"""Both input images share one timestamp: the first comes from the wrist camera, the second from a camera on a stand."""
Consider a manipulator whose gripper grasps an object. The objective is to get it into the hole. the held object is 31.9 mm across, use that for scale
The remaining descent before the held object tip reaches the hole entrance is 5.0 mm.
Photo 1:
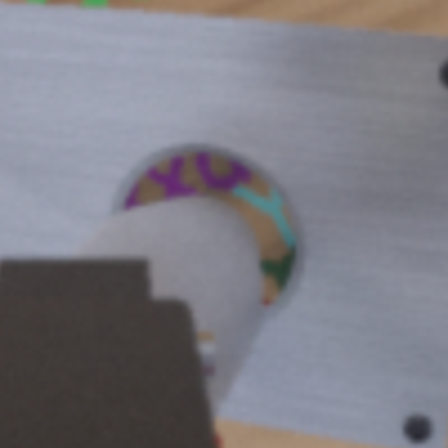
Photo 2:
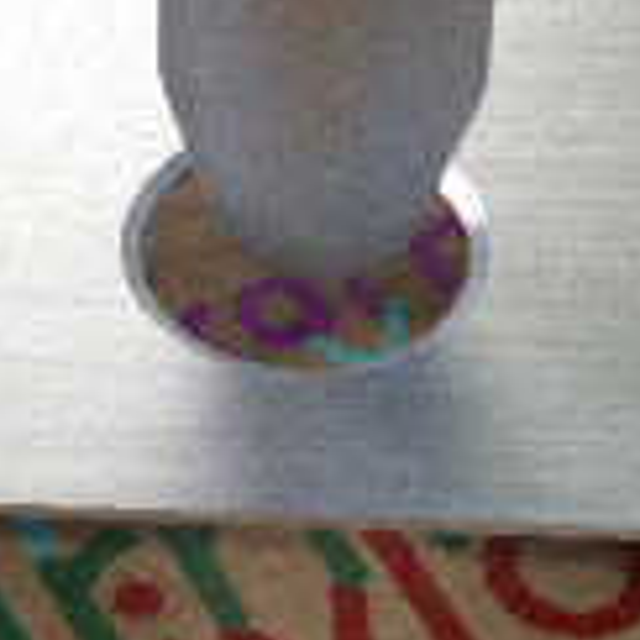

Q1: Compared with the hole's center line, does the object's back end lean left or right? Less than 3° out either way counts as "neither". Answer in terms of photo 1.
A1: neither
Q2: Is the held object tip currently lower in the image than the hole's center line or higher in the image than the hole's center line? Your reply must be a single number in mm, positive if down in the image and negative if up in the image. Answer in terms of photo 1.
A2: 0
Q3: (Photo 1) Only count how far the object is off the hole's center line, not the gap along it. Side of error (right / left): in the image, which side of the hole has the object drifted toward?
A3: Right
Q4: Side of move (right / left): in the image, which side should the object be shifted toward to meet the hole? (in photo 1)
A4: Left
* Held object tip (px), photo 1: [201, 252]
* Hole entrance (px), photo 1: [204, 242]
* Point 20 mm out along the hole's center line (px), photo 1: [167, 289]
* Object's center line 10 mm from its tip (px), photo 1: [184, 275]
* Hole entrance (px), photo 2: [305, 244]
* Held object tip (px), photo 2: [316, 206]
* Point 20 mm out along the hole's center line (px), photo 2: [308, 96]
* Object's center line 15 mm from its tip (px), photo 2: [321, 93]
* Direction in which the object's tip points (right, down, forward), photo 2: [-0.01, 0.66, 0.76]
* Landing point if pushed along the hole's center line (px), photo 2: [315, 242]
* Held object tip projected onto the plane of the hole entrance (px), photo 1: [210, 241]
